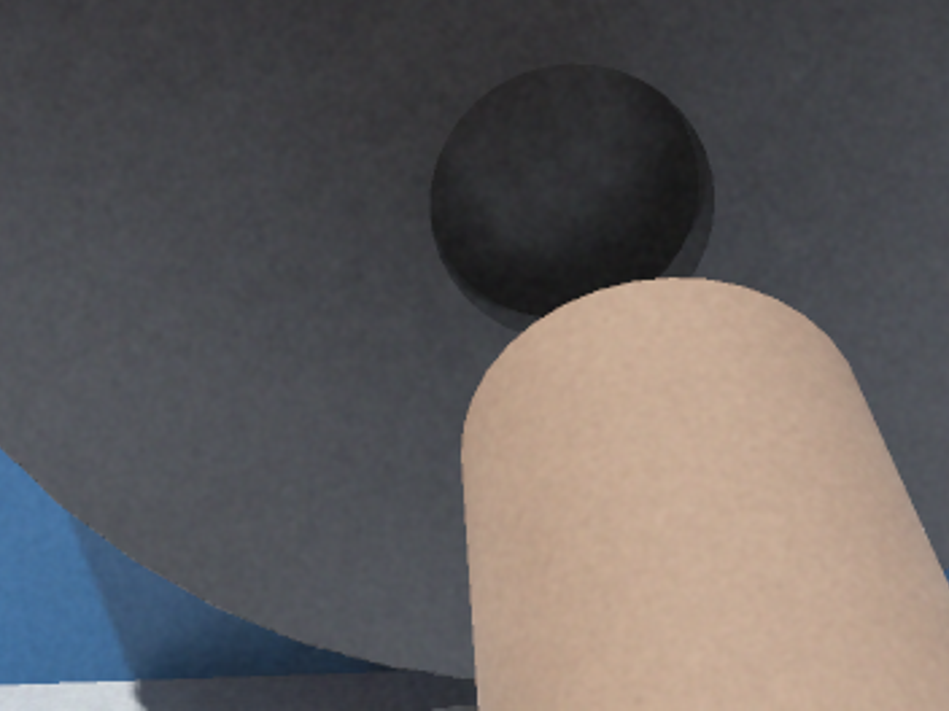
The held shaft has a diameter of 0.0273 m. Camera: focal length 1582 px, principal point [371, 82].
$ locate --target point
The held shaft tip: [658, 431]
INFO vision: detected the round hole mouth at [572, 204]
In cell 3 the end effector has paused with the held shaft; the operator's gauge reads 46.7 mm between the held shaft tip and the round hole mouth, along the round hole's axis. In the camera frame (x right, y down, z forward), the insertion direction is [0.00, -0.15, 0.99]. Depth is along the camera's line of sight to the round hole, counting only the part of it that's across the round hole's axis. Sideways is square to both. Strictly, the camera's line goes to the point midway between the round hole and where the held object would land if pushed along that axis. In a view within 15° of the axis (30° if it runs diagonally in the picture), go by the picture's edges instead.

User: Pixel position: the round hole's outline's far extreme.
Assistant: [634, 326]
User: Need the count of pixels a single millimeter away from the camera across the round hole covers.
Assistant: 10.0
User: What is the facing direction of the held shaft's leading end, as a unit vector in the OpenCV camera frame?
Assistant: [0.01, -0.42, 0.91]
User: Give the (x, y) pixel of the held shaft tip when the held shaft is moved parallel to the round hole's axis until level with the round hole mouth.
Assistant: [572, 254]
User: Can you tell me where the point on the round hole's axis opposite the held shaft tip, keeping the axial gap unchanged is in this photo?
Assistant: [658, 361]
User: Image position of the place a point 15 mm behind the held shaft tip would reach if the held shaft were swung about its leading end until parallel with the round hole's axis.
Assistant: [703, 524]
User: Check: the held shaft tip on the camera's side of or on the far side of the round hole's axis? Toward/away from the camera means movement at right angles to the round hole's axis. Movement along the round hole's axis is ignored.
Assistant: far side
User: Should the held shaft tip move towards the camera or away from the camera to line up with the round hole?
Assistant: towards
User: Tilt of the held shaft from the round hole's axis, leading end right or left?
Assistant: right
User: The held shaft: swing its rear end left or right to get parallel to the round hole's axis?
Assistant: right
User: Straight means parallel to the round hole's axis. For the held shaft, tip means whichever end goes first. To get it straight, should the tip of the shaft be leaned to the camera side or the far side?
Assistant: Lean it 14° to the far side.
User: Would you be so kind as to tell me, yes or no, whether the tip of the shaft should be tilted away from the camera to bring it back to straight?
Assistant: Yes
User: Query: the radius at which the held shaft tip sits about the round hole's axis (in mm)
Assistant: 5
